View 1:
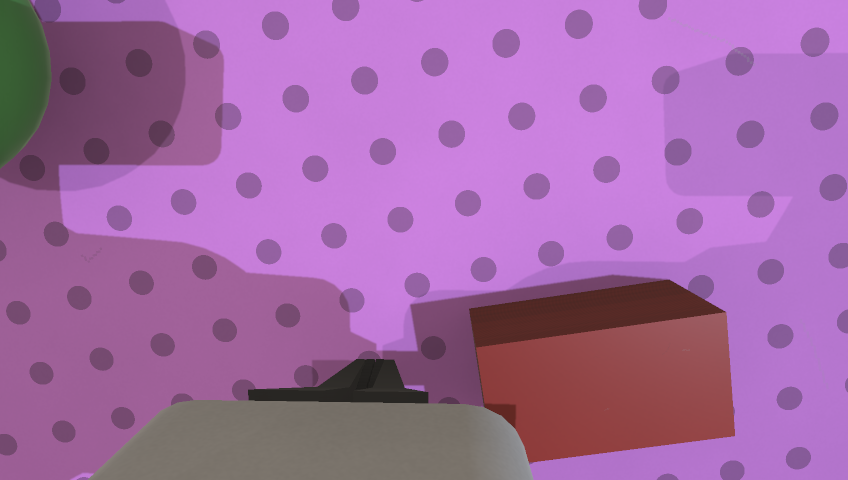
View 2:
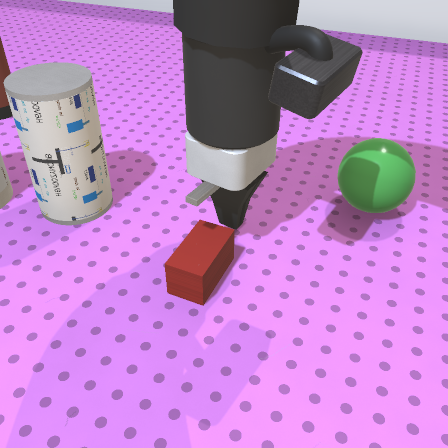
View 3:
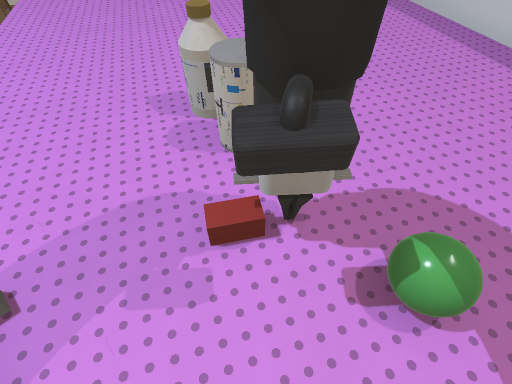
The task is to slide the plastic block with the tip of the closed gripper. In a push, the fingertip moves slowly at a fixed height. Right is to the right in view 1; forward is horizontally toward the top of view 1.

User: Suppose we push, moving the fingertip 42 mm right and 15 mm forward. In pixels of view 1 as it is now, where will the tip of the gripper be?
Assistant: (532, 338)

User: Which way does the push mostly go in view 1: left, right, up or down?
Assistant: right

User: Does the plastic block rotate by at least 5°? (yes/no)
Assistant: yes
